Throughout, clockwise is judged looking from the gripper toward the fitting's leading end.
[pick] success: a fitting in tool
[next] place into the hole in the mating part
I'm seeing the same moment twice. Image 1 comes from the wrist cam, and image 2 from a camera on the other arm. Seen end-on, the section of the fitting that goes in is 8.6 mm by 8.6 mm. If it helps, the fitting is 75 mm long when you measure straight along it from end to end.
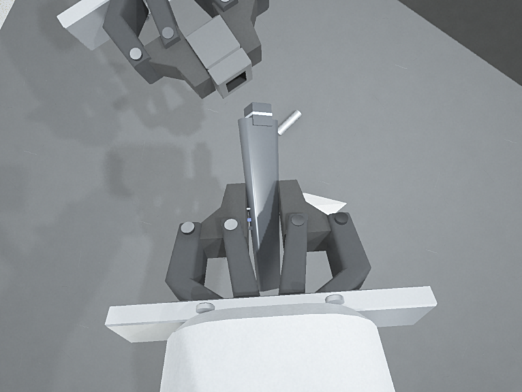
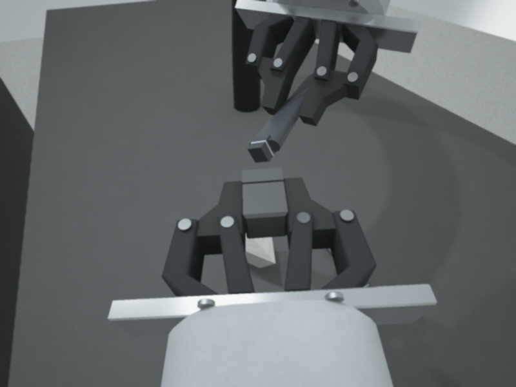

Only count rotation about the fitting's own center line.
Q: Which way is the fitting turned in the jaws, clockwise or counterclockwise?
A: Clockwise
